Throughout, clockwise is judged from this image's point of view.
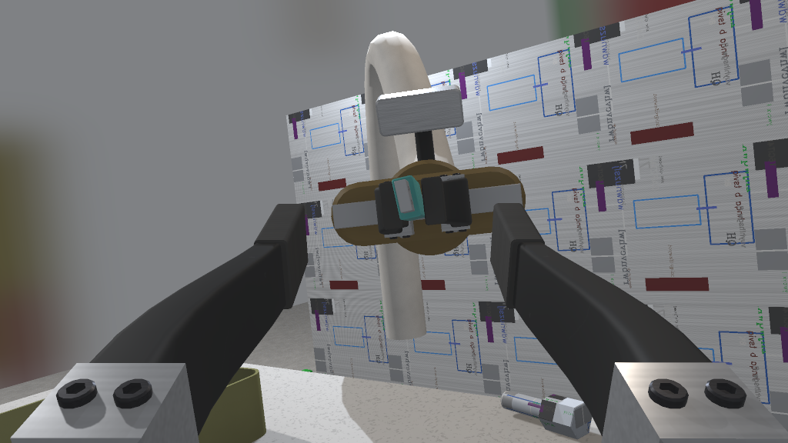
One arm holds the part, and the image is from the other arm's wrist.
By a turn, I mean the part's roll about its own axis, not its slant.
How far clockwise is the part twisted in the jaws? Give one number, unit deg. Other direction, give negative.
-6
